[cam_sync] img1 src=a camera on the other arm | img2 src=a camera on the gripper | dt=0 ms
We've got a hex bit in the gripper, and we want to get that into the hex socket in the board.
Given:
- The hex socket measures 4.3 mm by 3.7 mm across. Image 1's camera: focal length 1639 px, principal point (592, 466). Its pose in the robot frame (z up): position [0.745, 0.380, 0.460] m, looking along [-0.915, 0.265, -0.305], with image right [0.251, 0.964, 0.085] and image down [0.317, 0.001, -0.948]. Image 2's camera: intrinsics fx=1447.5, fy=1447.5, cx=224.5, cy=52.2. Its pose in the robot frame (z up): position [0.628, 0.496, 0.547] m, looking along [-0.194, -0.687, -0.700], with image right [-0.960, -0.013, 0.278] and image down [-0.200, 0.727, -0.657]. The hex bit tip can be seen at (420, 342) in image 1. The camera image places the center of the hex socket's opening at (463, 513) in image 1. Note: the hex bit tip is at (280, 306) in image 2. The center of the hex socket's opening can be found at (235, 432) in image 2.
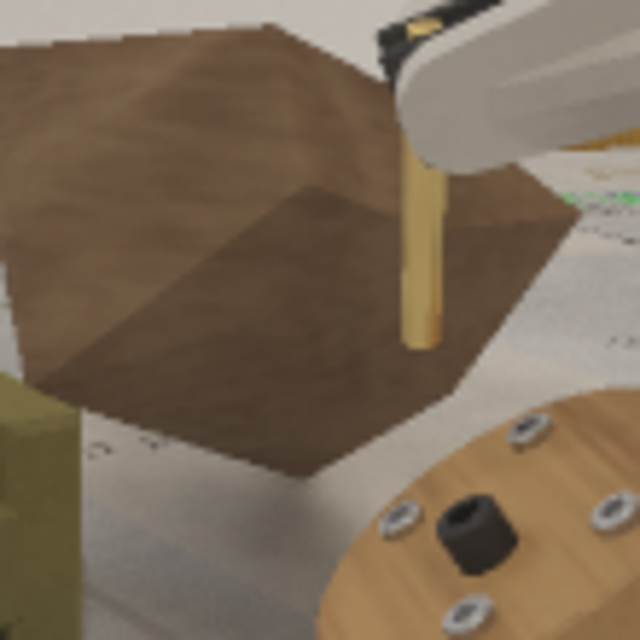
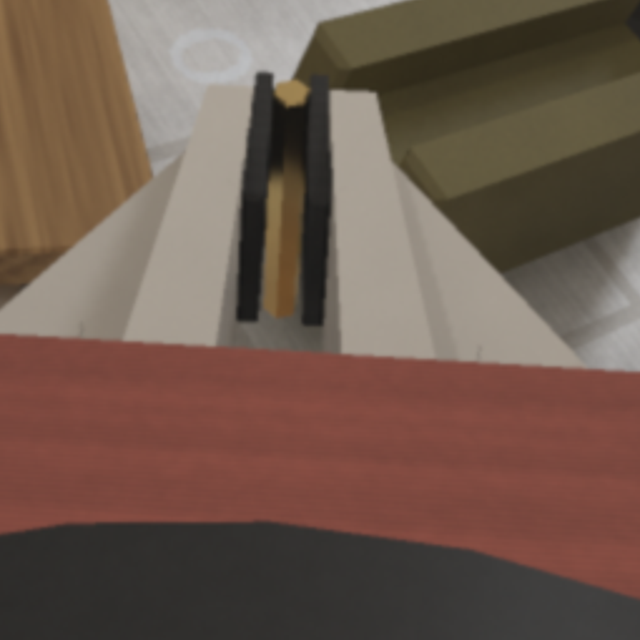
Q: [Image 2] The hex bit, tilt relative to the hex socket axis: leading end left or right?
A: Right
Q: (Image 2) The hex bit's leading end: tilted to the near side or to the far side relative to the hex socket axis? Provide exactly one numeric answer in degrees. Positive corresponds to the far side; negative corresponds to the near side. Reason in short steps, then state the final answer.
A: If it were straight, the hex bit would be seen about 70° from end-on
It's seen about 38° from end-on
Its back end leans 70 - 38 = 32° to the near side, so its leading end points to the far side
So: 32
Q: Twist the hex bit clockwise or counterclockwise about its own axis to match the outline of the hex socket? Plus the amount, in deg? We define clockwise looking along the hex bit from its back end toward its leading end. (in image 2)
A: Unclear from this view: somewhere between 20° clockwise and 14° counterclockwise. A closer look or another angle would help.
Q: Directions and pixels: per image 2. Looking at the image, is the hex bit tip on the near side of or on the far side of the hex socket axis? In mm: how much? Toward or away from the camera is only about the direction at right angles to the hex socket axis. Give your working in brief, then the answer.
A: Image 2: leading end at (280, 306), hex socket at (235, 432)
Image 1: leading end at (420, 342), hex socket at (463, 513)
Let g be the gap along the axis, d the offset away from image 2's camera, and s the offset to the right in image 2
s ≈ 2.2 mm
In image 2 it looks 14.1 mm out along the axis: 0.9 g + 0.43 d = 14.1
In image 1 it looks 6.1 mm across the axis (right is positive): -0.96 d + 0.29 s = 6.1
Solving: g = 18.4 mm, d = -5.7 mm
So: Near side, 5.7 mm
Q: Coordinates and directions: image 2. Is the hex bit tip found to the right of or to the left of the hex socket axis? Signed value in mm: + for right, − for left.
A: 2.2
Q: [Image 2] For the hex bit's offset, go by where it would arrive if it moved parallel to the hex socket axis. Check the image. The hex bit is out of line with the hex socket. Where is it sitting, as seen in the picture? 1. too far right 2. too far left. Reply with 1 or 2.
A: 1
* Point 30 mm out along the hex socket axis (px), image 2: (283, 187)
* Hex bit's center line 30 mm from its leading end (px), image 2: (290, 110)
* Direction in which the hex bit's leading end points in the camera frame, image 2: [-0.01, 0.74, 0.67]
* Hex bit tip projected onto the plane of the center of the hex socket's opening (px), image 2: (249, 458)
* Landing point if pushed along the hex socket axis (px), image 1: (510, 479)
